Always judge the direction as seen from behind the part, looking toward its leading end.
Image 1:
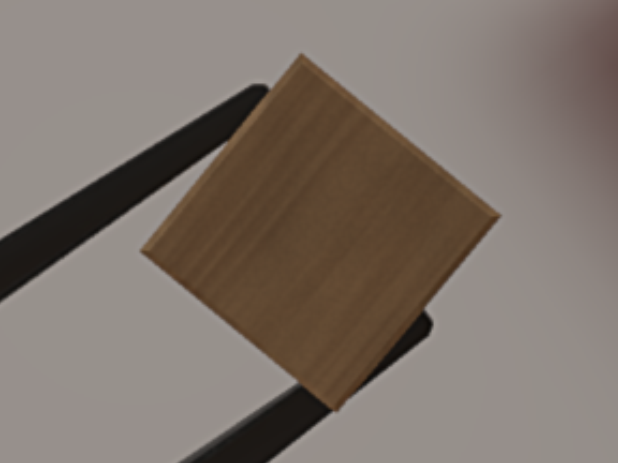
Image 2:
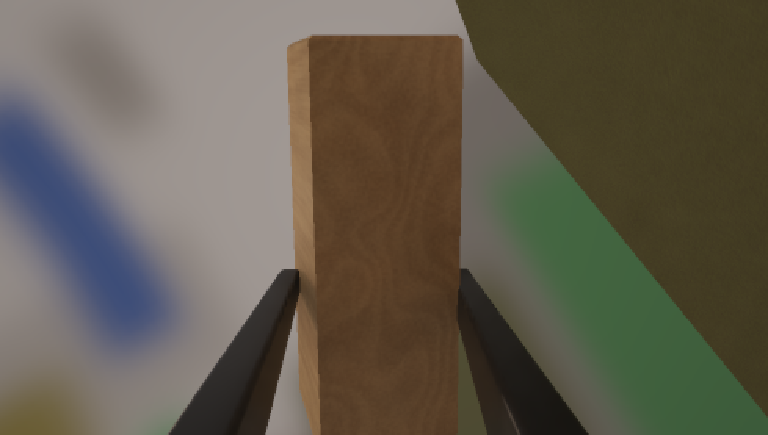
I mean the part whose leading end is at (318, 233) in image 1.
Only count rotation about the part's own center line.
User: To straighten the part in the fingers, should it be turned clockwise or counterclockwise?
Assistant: counterclockwise
